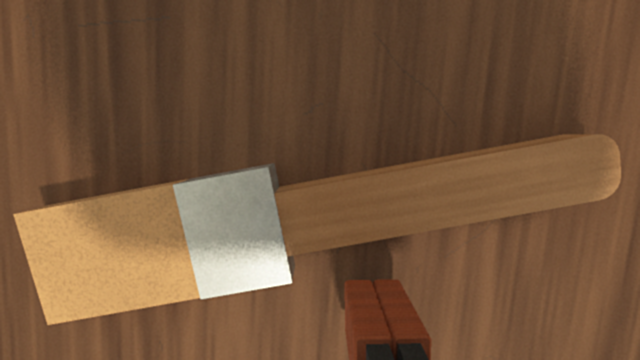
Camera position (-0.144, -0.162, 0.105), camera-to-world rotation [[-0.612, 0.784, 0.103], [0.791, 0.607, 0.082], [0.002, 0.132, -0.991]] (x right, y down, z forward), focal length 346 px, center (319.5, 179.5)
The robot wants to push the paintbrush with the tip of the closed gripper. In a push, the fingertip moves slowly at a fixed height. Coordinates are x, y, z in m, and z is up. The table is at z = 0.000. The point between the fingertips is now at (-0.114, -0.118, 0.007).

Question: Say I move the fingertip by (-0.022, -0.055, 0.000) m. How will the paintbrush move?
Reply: It slides, and turns counterclockwise by about 30° (seen from above).

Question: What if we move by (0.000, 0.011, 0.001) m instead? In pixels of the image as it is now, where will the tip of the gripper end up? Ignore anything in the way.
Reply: (401, 329)
